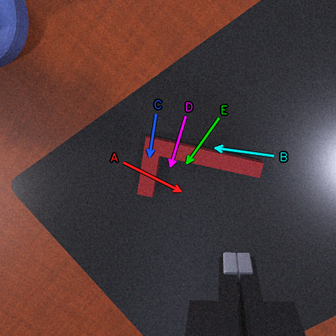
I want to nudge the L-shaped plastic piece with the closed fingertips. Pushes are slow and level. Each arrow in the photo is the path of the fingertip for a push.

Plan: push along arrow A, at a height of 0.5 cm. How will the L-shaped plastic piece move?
It slides, and turns counterclockwise by about 30° (seen from above).
